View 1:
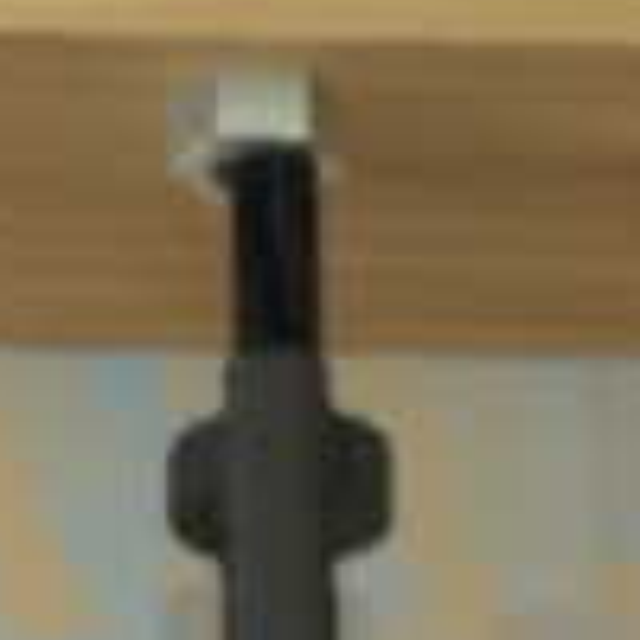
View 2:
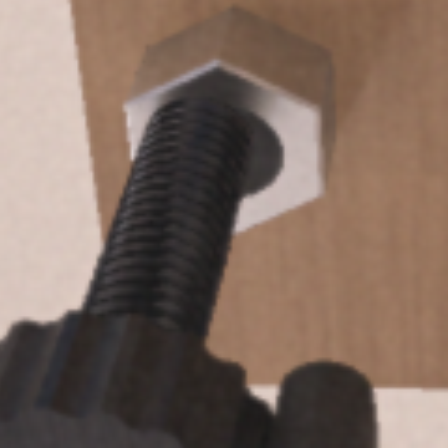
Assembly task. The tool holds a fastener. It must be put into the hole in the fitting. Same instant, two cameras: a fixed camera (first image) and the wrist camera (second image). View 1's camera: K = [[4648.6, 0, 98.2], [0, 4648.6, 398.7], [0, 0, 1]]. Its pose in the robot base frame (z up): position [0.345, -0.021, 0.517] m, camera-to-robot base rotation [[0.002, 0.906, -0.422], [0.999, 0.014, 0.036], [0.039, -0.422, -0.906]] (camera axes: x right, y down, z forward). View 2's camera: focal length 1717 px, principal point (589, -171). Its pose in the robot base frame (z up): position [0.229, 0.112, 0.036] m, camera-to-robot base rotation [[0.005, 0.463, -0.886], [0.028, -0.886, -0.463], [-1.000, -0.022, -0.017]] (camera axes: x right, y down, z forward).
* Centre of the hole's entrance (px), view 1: (257, 173)
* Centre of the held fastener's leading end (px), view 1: (274, 166)
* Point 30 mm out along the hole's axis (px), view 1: (262, 421)
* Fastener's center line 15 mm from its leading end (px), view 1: (276, 290)
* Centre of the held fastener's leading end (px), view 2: (200, 138)
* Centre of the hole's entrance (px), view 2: (225, 152)
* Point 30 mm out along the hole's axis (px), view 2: (150, 409)
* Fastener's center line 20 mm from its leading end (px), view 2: (152, 297)
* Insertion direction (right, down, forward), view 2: [0.00, -0.46, 0.89]
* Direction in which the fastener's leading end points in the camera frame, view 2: [-0.01, -0.46, 0.89]
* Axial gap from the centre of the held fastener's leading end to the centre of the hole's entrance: 0 mm
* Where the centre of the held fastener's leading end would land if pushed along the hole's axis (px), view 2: (200, 137)
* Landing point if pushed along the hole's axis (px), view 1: (274, 165)
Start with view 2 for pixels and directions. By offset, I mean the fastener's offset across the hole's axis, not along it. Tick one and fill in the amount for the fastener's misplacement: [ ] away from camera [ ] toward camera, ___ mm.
Toward camera, 1 mm
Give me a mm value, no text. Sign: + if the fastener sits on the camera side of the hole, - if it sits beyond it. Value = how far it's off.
1
